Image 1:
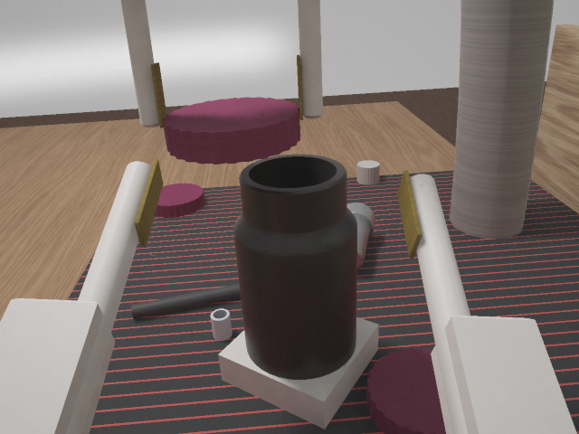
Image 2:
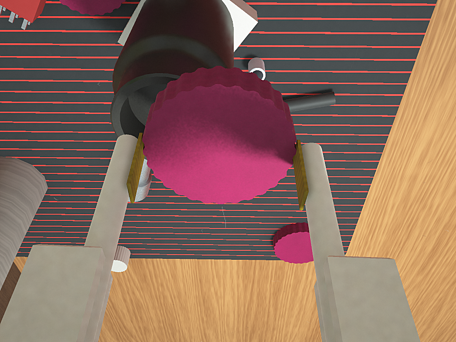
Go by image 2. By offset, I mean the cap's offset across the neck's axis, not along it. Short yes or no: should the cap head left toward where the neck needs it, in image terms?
Yes

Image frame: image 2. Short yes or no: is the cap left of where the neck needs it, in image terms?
No

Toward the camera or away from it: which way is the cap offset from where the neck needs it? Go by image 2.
Toward
